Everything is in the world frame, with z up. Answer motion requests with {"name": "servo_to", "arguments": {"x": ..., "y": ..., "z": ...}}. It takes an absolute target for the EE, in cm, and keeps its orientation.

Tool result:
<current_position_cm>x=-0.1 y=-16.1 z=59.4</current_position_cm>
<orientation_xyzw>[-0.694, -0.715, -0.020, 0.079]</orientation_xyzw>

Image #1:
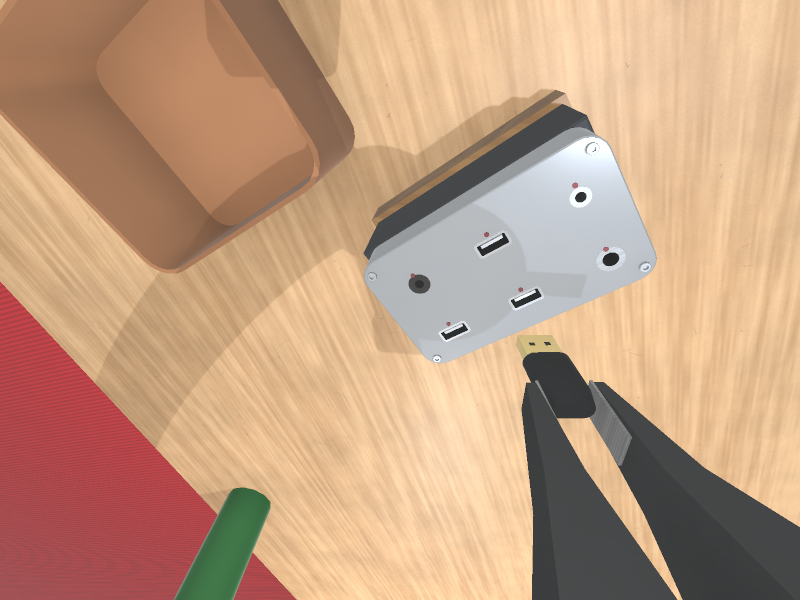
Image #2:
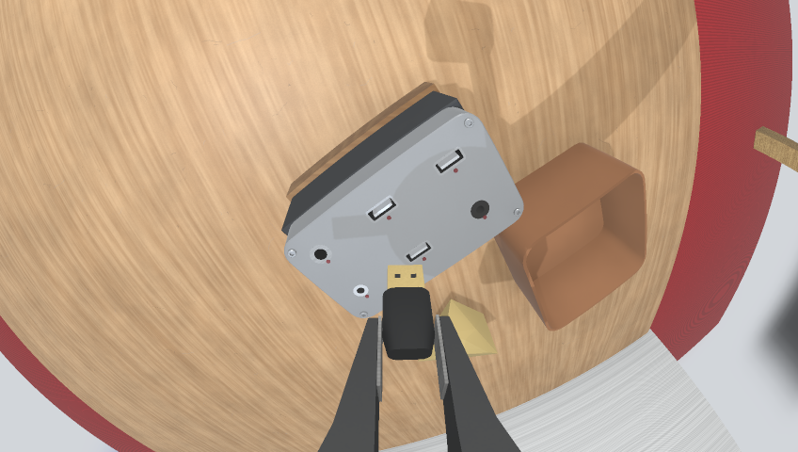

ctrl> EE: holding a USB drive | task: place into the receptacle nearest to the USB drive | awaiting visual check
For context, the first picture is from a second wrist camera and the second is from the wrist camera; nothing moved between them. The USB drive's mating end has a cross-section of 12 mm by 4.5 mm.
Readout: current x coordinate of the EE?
-0.1 cm
